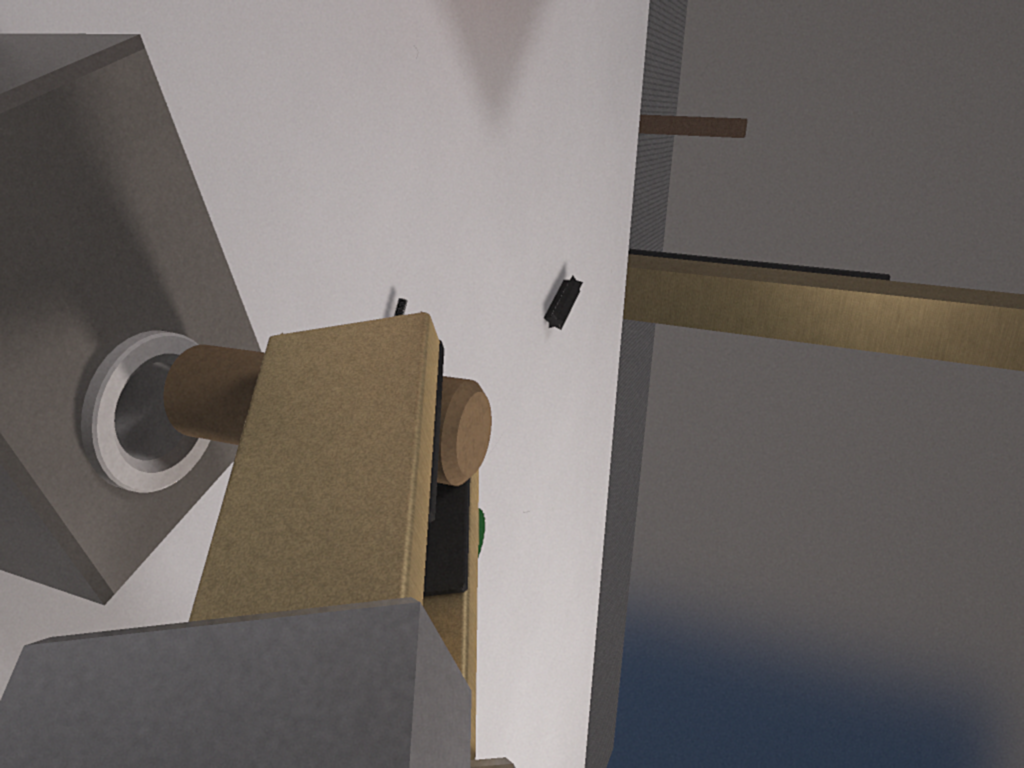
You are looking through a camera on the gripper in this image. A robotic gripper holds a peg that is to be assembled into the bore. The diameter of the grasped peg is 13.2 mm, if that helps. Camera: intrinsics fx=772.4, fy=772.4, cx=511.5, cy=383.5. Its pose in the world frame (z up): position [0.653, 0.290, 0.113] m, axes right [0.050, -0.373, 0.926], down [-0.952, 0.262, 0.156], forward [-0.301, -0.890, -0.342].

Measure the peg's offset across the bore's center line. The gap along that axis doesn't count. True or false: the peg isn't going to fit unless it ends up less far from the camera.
True

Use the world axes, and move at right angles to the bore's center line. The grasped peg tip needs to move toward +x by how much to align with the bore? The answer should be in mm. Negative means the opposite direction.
-2.8

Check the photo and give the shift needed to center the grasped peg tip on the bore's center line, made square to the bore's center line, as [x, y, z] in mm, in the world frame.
[-2.8, 3.7, 0.0]

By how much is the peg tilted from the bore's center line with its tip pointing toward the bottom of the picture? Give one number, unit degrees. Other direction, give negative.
2

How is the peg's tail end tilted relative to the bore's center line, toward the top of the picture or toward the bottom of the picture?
Up

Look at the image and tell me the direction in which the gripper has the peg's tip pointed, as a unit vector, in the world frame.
[-0.04, 0.00, -1.00]

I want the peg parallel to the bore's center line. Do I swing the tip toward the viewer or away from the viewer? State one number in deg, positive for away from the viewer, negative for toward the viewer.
-1
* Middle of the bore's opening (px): [163, 413]
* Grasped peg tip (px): [192, 389]
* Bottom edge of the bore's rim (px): [151, 462]
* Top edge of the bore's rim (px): [176, 364]
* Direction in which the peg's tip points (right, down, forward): [-0.93, -0.12, 0.35]
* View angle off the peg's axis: 47°
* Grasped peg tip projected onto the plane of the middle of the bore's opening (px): [182, 387]
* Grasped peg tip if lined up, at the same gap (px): [174, 415]
